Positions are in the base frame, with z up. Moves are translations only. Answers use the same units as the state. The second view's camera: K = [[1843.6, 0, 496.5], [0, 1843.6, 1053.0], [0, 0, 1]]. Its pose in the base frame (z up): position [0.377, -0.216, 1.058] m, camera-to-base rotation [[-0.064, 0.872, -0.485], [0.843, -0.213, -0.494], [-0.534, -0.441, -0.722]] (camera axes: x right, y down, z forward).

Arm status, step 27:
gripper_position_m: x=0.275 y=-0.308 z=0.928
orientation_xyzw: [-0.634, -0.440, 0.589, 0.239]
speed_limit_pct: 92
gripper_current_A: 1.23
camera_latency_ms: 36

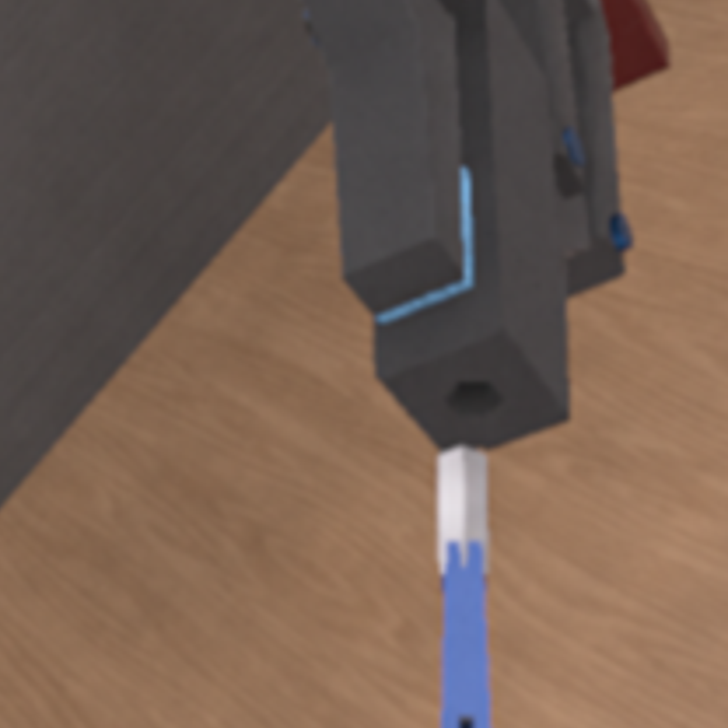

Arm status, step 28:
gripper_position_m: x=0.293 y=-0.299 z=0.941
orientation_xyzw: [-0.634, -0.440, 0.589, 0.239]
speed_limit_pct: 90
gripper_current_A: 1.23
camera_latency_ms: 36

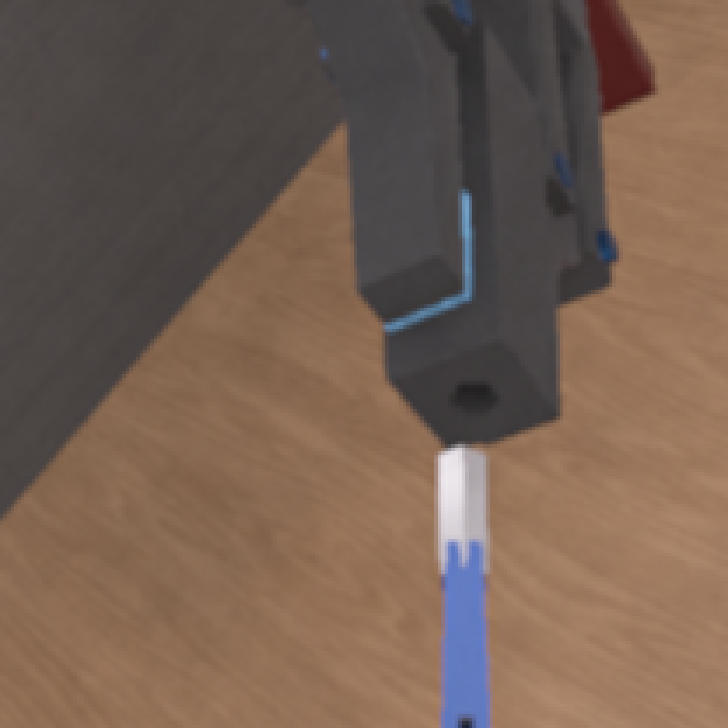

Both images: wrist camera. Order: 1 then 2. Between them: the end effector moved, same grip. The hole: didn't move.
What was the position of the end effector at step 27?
x=0.275 y=-0.308 z=0.928
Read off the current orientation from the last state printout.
[-0.634, -0.440, 0.589, 0.239]
